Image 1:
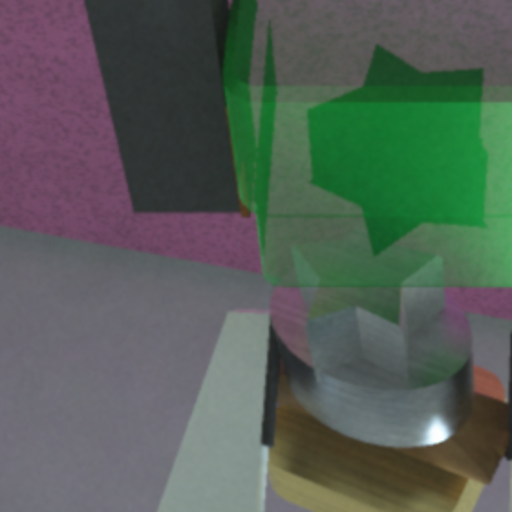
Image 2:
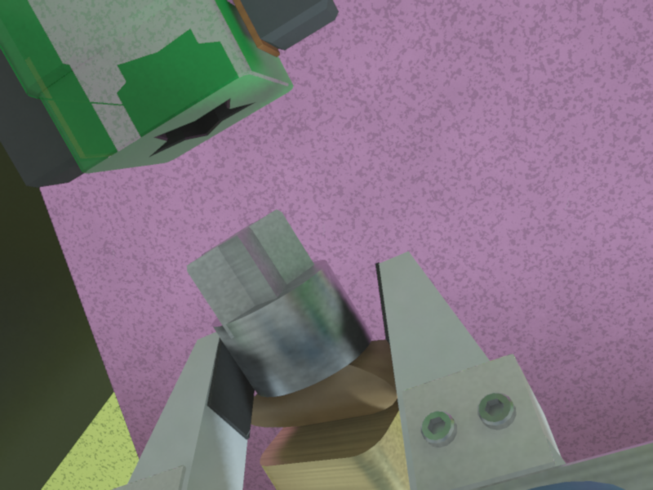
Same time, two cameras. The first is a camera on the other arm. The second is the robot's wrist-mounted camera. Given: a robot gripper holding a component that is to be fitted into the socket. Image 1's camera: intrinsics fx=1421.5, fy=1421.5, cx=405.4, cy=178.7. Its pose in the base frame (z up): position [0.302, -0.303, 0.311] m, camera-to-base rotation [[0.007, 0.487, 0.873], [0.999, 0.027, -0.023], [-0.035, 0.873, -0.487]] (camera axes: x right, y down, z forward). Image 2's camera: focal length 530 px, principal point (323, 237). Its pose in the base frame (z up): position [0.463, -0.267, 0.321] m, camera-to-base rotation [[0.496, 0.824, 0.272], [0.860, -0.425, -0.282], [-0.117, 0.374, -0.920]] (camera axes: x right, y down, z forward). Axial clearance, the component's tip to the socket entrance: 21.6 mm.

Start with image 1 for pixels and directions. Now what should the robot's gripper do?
Swing the component's rear end 3 degrees left and 2 degrees towards the camera, pivoting on its tip. Turn it 25 degrees clockwise, as seen from its rear end. Shift the component 6 mm right and 2 mm towards the camera. Then slide it straight in.

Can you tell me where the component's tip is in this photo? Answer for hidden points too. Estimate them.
(362, 269)

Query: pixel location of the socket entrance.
(405, 181)

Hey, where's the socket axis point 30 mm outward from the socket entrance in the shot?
(405, 314)

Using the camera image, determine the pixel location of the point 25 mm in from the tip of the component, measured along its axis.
(375, 360)

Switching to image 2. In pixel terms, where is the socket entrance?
(199, 126)

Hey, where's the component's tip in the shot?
(231, 237)

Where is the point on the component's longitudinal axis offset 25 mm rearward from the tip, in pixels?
(296, 338)

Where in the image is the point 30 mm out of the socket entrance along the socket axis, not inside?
(273, 263)

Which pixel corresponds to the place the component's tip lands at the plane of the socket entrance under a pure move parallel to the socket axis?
(178, 141)

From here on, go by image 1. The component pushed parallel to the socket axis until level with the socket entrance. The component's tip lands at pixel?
(358, 170)

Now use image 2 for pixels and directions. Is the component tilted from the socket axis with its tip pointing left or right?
left

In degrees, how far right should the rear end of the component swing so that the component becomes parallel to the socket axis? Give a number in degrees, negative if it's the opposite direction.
-4
